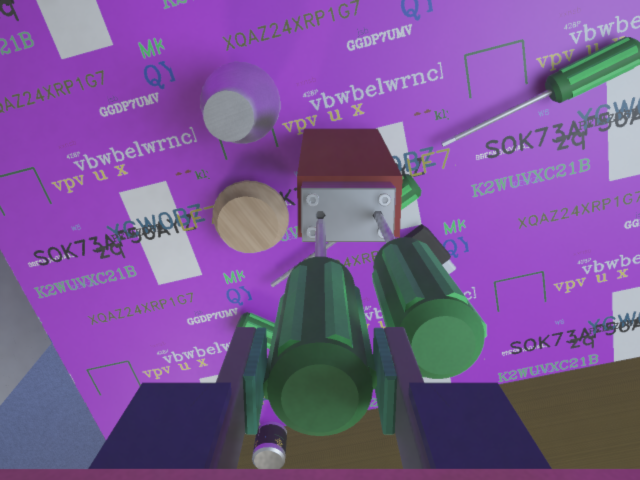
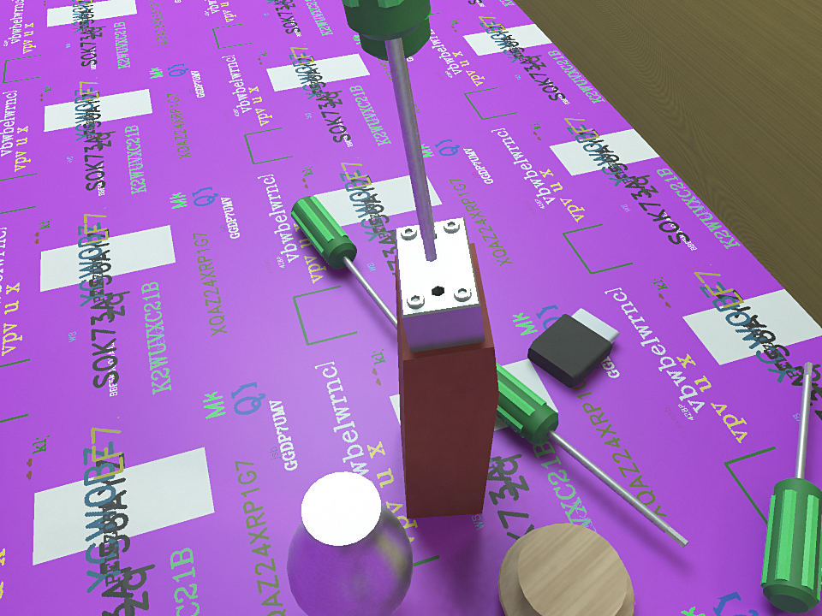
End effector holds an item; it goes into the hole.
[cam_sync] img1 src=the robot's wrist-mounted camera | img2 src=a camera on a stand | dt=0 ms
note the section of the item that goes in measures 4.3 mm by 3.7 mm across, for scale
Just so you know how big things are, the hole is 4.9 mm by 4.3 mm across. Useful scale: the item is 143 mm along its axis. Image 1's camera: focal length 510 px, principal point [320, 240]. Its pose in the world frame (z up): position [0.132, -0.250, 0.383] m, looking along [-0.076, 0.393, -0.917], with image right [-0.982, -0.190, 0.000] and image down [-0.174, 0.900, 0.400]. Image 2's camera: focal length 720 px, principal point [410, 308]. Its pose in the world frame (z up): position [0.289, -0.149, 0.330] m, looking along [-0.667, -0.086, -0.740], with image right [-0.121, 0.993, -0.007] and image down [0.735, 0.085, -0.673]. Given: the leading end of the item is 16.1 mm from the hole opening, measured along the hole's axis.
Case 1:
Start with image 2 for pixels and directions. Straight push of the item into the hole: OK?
Yes. It's lined up and straight, so slide it straight in.
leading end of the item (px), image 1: [320, 222]
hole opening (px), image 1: [320, 215]
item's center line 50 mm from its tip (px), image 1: [320, 254]
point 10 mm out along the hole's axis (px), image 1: [320, 220]
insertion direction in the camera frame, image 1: [0.00, -0.26, 0.96]
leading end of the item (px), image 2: [431, 258]
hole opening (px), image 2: [438, 291]
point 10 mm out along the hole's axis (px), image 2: [434, 271]
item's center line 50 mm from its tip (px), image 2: [409, 132]
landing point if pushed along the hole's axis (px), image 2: [437, 290]
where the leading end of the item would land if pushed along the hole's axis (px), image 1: [320, 215]
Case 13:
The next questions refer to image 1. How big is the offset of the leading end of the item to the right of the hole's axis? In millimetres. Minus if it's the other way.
0.2
